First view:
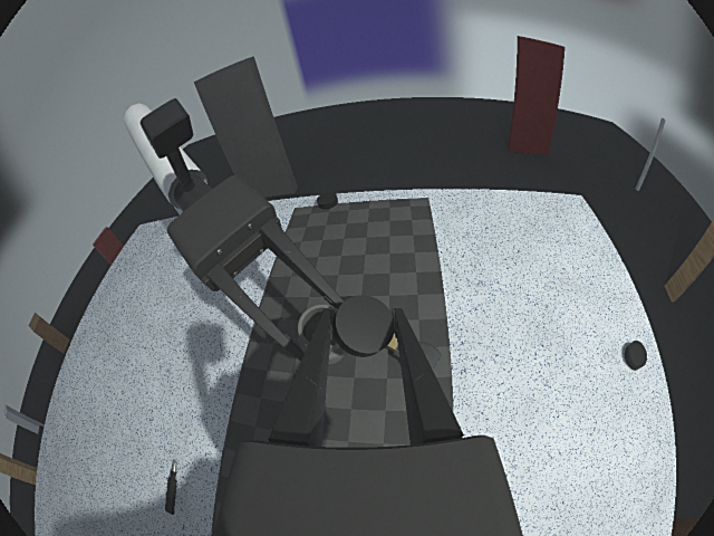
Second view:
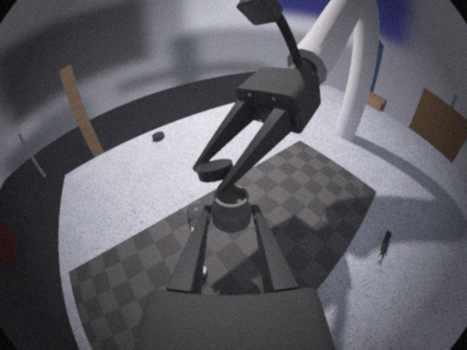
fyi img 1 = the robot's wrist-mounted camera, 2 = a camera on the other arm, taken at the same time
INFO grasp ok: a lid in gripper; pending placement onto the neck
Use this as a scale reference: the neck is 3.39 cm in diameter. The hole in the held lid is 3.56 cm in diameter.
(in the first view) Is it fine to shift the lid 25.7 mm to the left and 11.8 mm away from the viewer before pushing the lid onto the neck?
Not yet. Tilt the lid's rear end 16 degrees to the left and 5 degrees away from the viewer, pivoting on its leading end. Then make that move, and push it straight on.
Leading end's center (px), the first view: (361, 328)
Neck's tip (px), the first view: (320, 325)
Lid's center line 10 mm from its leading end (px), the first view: (365, 323)
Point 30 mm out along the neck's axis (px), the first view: (313, 309)
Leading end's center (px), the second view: (216, 174)
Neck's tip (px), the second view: (231, 194)
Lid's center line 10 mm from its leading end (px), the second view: (214, 166)
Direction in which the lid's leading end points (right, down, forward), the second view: [0.19, 0.92, 0.35]
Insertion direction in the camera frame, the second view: [0.00, 0.83, 0.56]
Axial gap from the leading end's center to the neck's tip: 6.8 mm
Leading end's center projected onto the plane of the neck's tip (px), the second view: (216, 180)
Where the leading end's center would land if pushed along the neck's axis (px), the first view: (361, 331)

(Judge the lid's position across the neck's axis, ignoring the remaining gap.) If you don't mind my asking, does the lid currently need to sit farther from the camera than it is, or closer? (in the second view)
closer
